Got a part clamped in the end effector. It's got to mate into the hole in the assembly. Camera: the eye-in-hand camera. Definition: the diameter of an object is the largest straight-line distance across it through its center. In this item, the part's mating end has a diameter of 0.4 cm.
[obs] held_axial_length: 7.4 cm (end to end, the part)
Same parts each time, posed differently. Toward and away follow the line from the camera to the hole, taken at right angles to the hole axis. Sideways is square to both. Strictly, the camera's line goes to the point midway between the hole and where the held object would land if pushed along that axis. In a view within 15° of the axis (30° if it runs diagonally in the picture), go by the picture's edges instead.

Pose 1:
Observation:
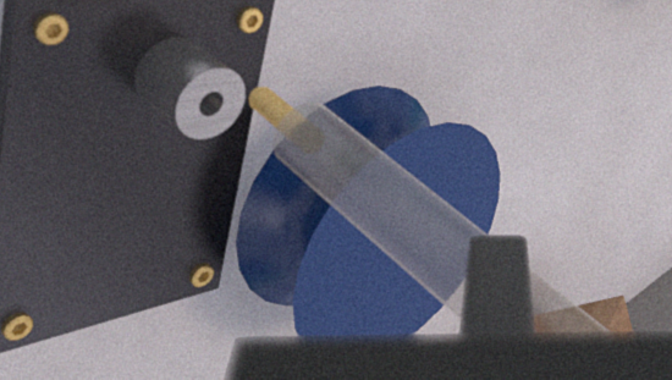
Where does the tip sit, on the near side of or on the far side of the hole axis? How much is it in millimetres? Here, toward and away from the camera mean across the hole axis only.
near side, 3.4 mm
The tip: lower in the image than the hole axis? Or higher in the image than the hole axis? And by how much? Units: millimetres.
higher, 5.4 mm
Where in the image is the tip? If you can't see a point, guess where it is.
(258, 95)
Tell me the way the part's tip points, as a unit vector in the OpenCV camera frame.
[-0.69, -0.45, 0.56]
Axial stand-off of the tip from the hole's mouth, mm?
10.7 mm

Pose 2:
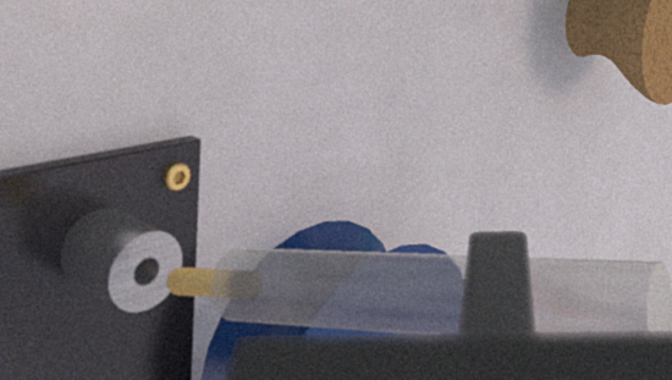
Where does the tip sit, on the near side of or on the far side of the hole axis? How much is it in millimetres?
near side, 1.2 mm
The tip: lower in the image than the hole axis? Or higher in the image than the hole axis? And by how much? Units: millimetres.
higher, 0.7 mm
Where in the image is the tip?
(174, 280)
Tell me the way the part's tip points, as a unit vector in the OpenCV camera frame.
[-0.90, 0.05, 0.44]
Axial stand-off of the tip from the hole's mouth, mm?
7.6 mm

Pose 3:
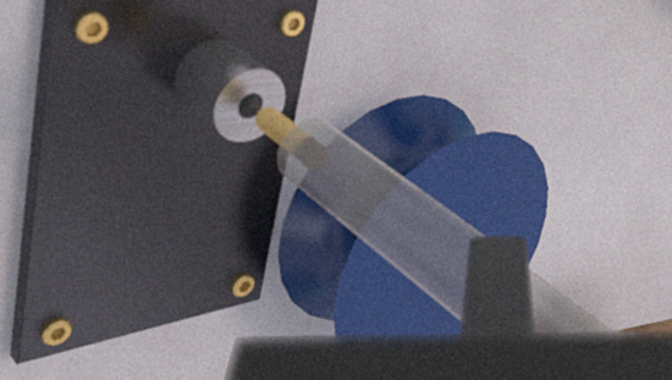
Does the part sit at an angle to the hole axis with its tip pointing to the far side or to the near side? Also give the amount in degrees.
0°
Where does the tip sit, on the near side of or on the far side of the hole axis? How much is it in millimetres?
0.0 mm
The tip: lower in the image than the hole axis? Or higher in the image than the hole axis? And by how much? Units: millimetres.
0.0 mm
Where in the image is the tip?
(264, 116)
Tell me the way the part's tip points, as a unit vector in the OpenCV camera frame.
[-0.69, -0.39, 0.61]
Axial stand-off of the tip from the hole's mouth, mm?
4.1 mm
